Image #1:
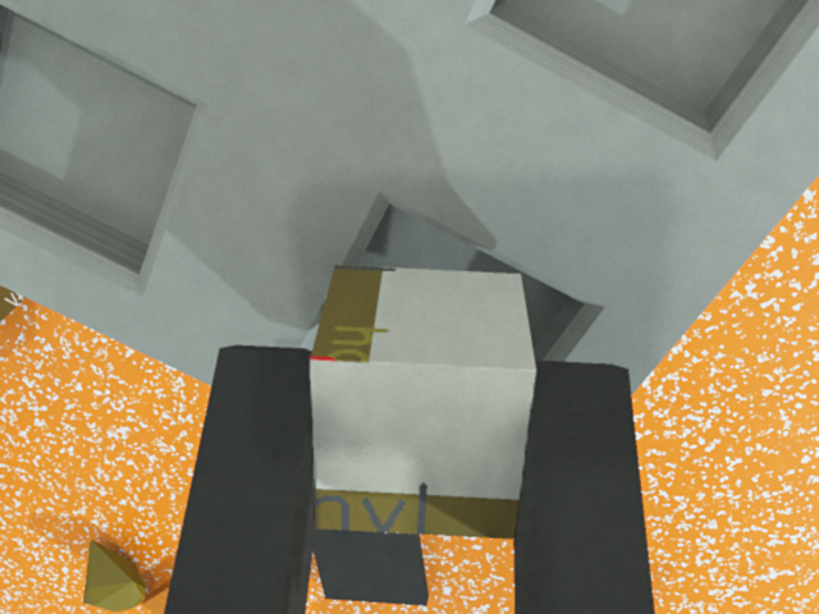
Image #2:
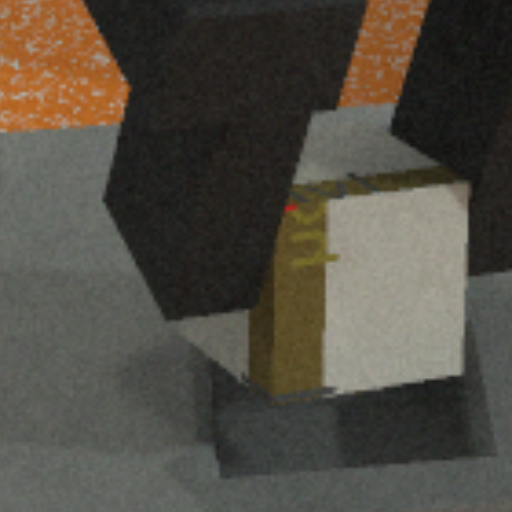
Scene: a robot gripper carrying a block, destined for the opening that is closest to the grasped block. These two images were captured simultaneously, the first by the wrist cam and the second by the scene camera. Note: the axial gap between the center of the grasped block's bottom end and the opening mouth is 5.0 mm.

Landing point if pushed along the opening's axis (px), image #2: (323, 392)

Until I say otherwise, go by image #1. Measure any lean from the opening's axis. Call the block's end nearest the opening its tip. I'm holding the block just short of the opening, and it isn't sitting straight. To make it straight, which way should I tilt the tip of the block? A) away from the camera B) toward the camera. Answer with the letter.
B

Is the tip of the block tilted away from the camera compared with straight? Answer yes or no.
yes
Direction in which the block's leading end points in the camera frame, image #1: [0.04, -0.48, 0.88]
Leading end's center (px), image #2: (320, 355)
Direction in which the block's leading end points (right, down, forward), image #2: [-0.04, 0.93, 0.36]
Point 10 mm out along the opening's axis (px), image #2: (334, 320)
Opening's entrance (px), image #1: (437, 339)

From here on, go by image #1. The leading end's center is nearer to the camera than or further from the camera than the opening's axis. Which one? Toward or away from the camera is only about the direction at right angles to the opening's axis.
Nearer

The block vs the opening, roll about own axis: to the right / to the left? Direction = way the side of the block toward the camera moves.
Left

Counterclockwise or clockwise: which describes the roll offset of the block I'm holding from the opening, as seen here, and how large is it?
Counterclockwise, 24°.
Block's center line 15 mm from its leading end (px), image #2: (323, 234)
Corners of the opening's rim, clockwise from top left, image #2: (208, 345), (456, 325), (478, 448), (214, 470)
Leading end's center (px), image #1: (423, 348)
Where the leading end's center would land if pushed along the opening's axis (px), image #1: (429, 328)

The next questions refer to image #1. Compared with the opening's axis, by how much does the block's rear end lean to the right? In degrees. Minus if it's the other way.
7

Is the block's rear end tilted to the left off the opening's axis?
No
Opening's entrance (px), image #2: (339, 395)
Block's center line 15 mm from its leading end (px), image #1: (420, 411)

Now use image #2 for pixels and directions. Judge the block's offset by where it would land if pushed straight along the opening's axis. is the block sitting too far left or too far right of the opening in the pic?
too far left

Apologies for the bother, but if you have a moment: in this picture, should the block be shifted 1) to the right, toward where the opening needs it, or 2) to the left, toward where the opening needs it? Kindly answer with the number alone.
1
